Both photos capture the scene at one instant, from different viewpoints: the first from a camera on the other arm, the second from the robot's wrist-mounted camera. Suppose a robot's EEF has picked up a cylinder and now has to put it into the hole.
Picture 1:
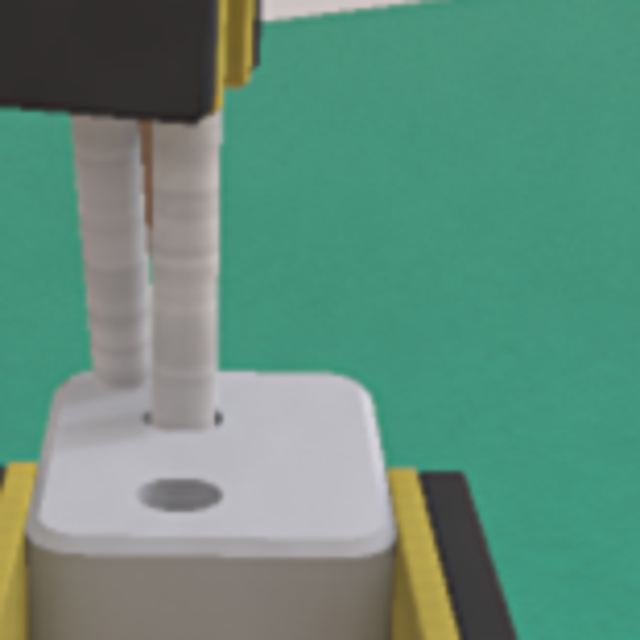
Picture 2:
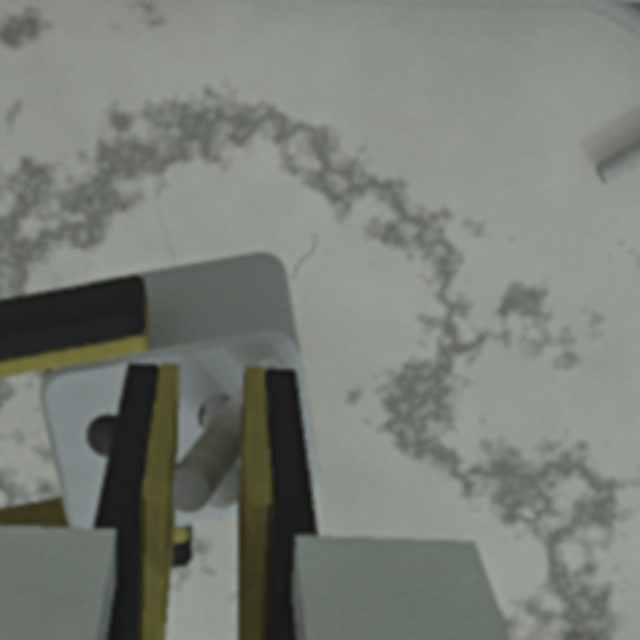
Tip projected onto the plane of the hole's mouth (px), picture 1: [124, 382]
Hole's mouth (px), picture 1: [179, 494]
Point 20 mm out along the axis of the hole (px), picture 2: [95, 495]
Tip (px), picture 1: [124, 373]
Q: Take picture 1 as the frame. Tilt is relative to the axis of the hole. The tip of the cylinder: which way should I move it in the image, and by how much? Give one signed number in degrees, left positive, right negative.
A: 4°
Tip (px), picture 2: [273, 374]
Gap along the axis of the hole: 0.08 cm
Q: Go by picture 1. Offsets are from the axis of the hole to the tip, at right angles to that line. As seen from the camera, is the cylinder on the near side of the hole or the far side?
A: far
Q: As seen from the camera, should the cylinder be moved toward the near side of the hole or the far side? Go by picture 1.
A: near
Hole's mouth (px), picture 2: [109, 436]
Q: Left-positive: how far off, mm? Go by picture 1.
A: 4.1 mm
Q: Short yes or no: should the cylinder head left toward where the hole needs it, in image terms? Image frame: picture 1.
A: No
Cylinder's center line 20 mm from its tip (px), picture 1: [107, 152]
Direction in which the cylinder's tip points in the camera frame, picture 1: [0.04, 0.82, 0.56]
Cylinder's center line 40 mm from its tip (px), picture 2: [189, 487]
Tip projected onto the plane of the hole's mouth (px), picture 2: [273, 372]
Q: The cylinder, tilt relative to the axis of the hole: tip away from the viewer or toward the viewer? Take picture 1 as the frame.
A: Away
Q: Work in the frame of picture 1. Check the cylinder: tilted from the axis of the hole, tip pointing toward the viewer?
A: No
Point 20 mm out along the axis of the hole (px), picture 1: [181, 219]
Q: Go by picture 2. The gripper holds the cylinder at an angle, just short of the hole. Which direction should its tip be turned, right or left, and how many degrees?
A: Left, 15 degrees
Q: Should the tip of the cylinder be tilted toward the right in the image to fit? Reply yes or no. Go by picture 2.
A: no
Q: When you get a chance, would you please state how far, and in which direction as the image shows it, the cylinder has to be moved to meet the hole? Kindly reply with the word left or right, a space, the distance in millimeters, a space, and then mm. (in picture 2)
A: left 21.1 mm
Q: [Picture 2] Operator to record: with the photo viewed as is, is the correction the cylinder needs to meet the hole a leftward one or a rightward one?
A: Leftward
